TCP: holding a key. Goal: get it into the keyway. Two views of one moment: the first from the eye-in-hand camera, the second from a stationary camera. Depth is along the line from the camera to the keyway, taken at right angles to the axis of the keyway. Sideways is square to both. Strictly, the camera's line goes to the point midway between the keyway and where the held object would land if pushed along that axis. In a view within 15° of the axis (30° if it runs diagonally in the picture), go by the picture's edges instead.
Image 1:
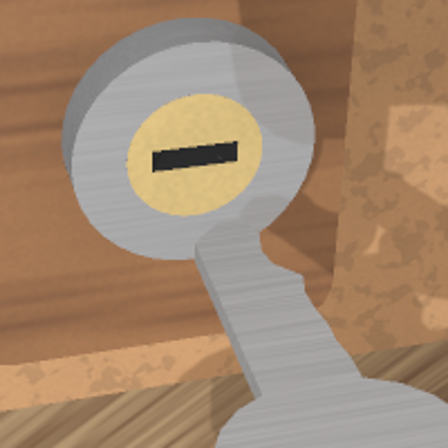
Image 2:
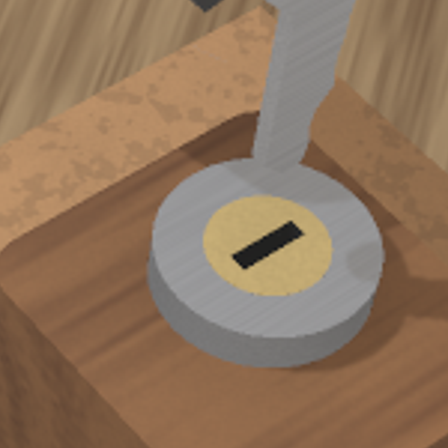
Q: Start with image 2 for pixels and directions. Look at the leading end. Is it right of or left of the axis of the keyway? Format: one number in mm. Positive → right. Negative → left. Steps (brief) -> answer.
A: Leading end at [285, 161], keyway at [267, 245]
Gap along the axis ≈ 14.1 mm
Pushed straight in, it lands at [267, 245]
Its miss has a component of 0.5 px left
Scale that way ≈ 8.75 px/mm
Offset = 0.5 / 8.75 = 0.1 mm
So: -0.1
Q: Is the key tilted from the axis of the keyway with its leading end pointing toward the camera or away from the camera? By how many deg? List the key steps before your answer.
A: If it were straight, the key would be seen about 43° from end-on
It's seen about 43° from end-on
Its back end leans 43 - 43 = 0°
So: 0 degrees
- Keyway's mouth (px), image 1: [195, 156]
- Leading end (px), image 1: [230, 229]
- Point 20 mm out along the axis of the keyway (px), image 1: [247, 263]
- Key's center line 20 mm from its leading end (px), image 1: [292, 354]
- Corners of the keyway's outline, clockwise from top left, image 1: [152, 151], [237, 140], [237, 161], [152, 172]
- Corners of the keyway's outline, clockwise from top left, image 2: [229, 256], [291, 220], [305, 234], [243, 270]
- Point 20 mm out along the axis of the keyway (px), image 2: [293, 124]
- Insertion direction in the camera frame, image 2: [-0.03, 0.54, 0.84]
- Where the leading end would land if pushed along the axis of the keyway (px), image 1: [194, 156]
